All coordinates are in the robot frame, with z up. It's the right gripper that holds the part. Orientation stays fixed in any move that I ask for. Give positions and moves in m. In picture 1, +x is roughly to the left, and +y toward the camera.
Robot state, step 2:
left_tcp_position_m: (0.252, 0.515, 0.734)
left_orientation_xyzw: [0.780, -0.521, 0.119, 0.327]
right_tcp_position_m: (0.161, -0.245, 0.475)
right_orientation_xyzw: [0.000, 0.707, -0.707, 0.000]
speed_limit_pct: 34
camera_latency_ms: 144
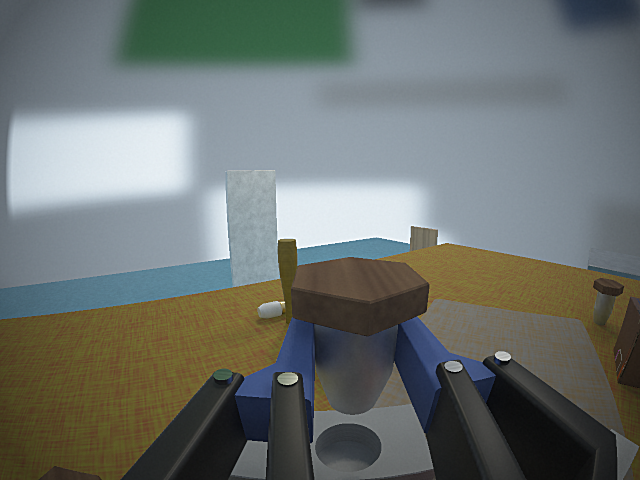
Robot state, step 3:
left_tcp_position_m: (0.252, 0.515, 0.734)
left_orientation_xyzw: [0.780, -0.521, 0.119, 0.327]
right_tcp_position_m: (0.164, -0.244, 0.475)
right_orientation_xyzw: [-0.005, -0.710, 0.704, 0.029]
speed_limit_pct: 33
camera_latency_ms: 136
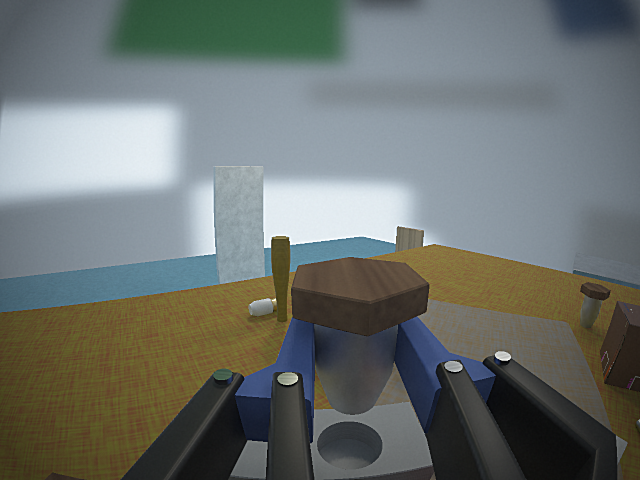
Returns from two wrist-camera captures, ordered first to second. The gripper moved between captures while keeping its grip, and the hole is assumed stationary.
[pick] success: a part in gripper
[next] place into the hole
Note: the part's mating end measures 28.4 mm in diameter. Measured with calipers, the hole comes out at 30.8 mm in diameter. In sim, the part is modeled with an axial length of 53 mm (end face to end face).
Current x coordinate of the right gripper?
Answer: 0.164 m

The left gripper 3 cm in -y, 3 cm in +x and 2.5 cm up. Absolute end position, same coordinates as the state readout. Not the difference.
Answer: (0.282, 0.485, 0.759)

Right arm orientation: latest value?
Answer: [-0.005, -0.710, 0.704, 0.029]
